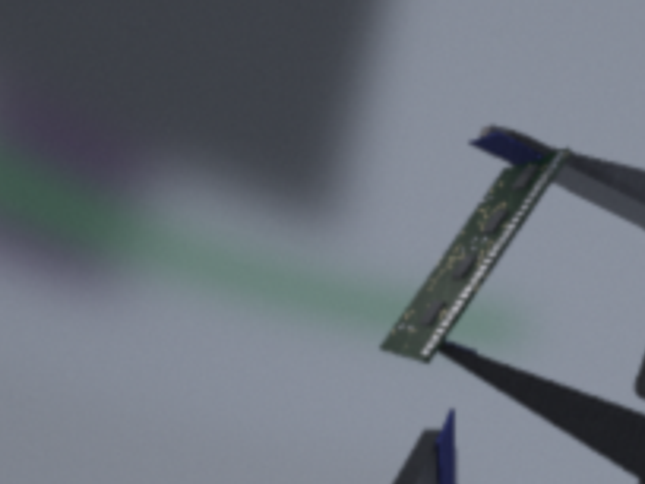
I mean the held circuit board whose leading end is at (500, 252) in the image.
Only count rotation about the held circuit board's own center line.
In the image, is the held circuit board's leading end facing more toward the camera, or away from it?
toward
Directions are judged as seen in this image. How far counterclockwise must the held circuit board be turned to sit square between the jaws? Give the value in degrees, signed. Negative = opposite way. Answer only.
15.8
